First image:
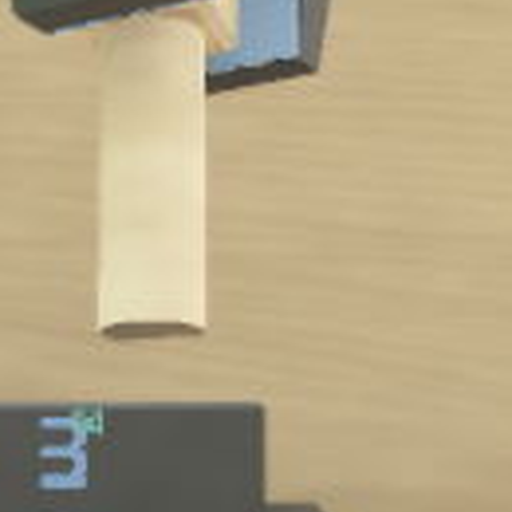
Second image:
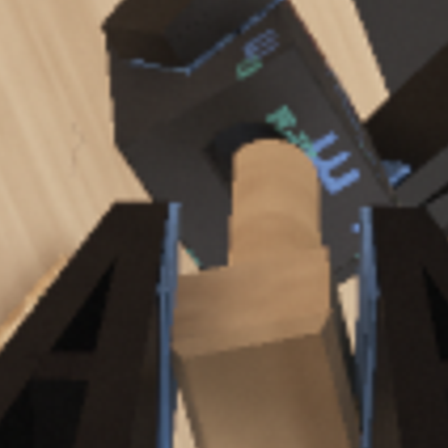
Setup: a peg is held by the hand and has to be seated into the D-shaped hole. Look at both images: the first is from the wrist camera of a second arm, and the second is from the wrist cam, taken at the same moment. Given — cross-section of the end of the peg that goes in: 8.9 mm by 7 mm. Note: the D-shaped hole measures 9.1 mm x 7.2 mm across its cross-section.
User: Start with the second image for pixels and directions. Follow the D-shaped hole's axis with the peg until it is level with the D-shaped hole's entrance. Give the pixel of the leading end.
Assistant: (263, 159)

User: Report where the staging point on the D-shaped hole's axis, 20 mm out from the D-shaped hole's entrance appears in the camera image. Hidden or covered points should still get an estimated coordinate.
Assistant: (272, 252)

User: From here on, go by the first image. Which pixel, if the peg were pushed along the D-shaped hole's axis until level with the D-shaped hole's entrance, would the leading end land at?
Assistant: (152, 405)

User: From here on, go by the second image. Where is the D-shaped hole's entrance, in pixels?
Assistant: (248, 168)

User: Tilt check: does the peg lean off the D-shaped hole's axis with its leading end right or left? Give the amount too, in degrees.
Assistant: Right, 8 deg

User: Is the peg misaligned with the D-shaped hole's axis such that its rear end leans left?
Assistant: Yes

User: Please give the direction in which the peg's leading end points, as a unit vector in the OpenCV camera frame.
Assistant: [0.04, -0.38, 0.93]

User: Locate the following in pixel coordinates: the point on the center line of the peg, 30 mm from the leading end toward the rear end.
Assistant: (267, 347)

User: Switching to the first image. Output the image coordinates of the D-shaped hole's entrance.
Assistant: (151, 406)

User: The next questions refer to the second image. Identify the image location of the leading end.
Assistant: (270, 182)

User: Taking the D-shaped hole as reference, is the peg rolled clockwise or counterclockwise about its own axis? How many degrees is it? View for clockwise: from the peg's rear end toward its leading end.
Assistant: Clockwise, 18 deg

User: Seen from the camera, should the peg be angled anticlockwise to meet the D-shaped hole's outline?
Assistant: Yes

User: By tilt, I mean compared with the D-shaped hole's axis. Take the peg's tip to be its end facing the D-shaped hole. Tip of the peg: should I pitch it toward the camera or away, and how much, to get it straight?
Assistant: Away, 2°

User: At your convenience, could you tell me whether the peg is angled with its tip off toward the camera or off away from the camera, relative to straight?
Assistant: Toward

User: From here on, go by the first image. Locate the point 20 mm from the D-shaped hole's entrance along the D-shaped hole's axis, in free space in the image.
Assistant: (151, 170)

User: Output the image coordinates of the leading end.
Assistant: (152, 331)

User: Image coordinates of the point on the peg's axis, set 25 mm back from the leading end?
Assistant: (152, 49)

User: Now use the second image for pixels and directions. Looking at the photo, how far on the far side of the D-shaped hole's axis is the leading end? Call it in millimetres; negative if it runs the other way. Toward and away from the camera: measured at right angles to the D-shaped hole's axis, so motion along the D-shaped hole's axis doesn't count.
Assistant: -0.4

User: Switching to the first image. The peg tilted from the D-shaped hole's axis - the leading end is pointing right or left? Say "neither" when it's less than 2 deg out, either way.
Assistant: neither

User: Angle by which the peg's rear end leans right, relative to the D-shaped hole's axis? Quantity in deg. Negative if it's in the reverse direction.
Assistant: 0

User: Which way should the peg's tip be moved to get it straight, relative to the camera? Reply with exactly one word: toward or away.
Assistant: away

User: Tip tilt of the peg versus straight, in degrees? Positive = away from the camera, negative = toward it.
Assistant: -8°
